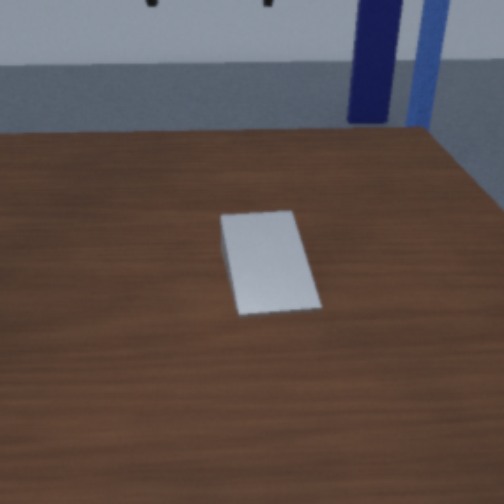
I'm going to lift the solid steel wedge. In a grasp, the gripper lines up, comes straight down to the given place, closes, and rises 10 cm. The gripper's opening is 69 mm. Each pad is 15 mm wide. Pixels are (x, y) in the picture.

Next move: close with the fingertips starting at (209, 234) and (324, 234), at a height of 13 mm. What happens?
It's held firmly, and lifts cleanly.
